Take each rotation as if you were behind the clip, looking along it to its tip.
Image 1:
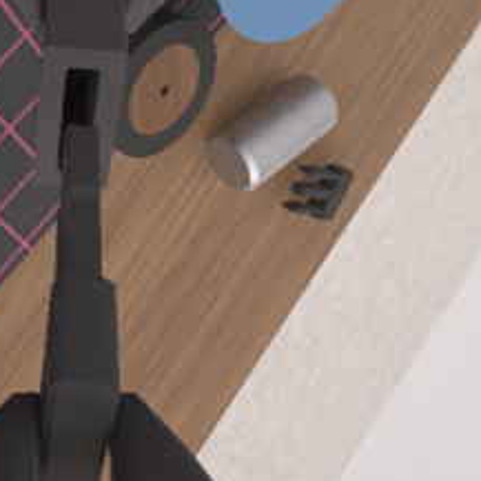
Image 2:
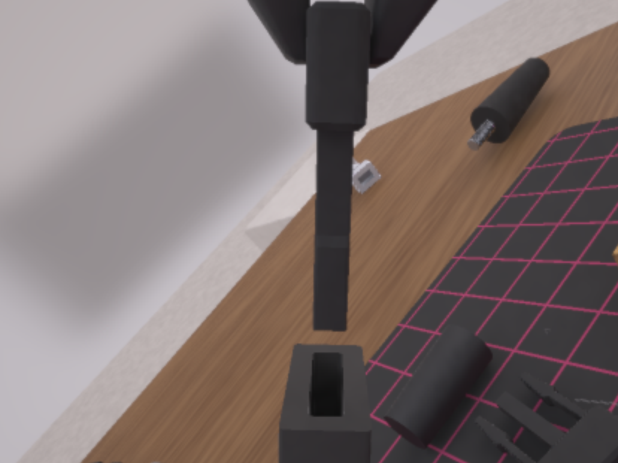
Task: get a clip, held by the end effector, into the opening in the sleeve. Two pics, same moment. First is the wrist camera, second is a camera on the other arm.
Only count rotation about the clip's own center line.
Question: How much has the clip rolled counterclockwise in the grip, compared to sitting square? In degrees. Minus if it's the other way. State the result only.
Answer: -4.4
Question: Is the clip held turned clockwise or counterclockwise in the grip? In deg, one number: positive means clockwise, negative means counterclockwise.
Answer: 4.4
